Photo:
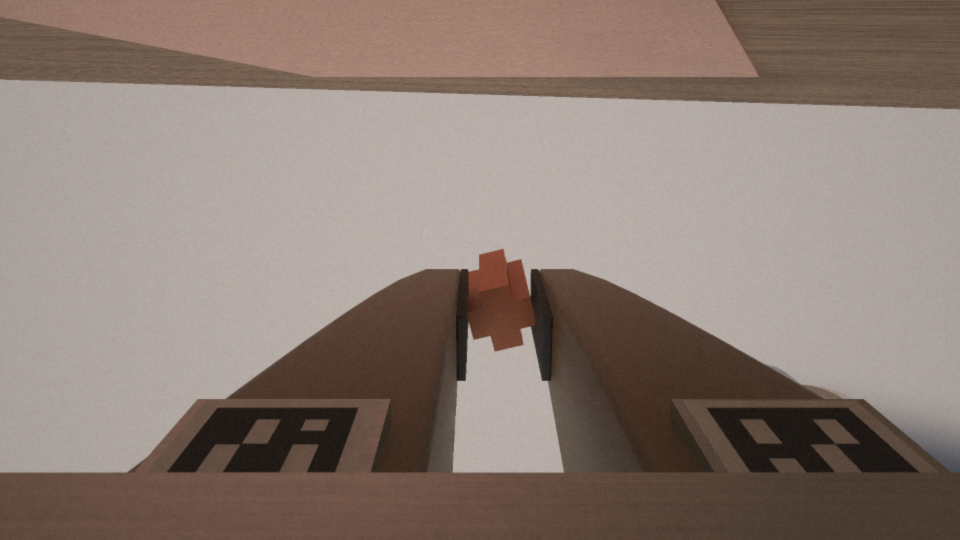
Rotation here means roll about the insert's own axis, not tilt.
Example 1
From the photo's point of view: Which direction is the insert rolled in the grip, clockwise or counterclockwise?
counterclockwise

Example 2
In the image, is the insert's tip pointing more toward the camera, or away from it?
away

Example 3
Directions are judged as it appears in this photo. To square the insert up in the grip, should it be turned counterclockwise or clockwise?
clockwise

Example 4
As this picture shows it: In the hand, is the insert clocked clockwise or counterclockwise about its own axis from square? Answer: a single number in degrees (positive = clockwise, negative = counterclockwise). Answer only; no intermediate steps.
-14
